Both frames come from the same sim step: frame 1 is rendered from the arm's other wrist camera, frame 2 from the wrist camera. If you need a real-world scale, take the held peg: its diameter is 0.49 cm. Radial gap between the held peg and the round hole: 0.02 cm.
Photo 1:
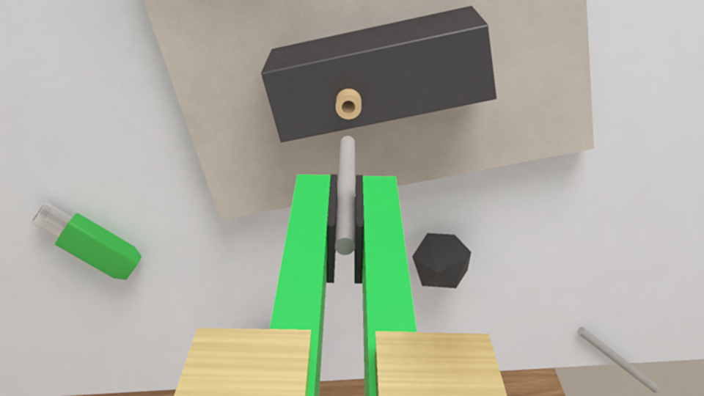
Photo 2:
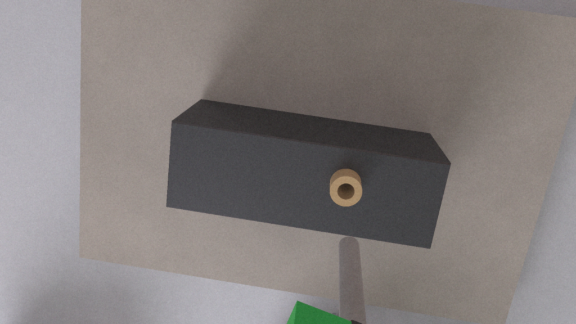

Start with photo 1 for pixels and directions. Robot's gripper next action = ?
It's lined up and straight, so push it straight in.
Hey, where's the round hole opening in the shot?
(348, 107)
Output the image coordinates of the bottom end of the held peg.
(347, 142)
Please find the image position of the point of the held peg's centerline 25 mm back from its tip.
(346, 173)
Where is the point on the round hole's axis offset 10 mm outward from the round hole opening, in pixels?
(348, 115)
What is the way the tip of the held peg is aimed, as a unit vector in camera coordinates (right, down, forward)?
[0.00, -0.45, 0.89]
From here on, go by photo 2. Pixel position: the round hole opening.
(345, 191)
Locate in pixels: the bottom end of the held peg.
(348, 245)
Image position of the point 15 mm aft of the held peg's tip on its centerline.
(350, 278)
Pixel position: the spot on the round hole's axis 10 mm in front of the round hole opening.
(346, 203)
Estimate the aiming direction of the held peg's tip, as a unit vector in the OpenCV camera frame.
[0.09, -0.30, 0.95]
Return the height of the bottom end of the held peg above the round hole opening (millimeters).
36.5
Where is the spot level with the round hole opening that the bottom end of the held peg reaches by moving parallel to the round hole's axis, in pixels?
(346, 191)
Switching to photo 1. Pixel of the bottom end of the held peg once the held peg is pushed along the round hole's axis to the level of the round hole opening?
(348, 107)
